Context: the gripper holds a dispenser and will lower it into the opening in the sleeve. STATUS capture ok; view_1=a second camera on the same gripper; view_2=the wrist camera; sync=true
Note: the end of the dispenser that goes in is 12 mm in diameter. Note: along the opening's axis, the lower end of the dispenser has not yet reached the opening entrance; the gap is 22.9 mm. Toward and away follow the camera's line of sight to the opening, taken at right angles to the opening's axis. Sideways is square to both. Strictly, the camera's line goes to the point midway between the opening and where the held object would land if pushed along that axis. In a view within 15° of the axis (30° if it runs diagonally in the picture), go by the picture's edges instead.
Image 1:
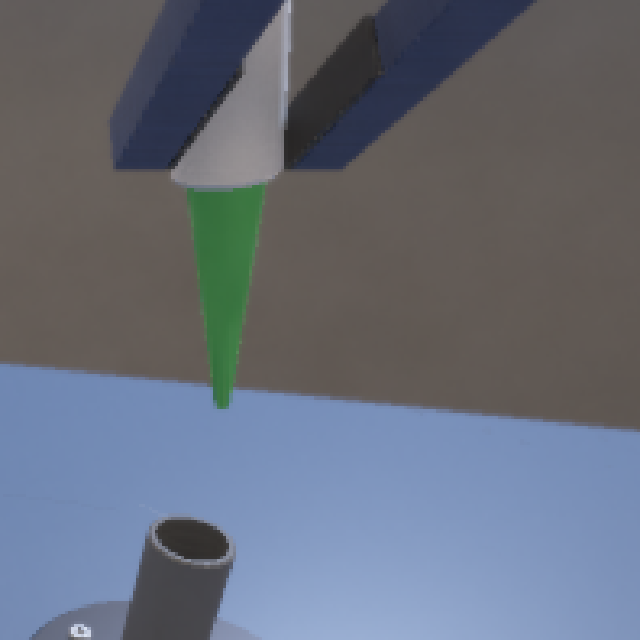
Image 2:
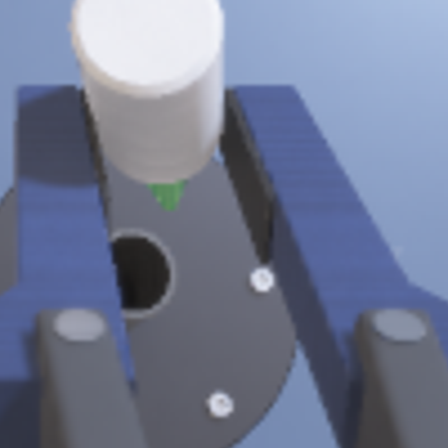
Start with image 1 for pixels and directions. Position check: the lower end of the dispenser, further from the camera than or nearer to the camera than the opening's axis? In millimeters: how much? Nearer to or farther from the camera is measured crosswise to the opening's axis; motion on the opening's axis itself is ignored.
Further, 8.4 mm

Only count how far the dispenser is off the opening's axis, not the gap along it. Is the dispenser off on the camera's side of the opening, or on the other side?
the other side
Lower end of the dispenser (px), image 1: [222, 406]
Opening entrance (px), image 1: [192, 538]
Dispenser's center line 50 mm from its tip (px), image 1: [226, 115]
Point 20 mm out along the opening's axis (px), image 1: [218, 445]
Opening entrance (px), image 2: [133, 273]
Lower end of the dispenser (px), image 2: [169, 203]
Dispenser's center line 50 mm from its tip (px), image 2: [155, 101]
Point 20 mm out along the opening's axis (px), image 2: [150, 258]
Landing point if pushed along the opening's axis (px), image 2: [147, 225]
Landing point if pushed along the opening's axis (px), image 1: [193, 512]
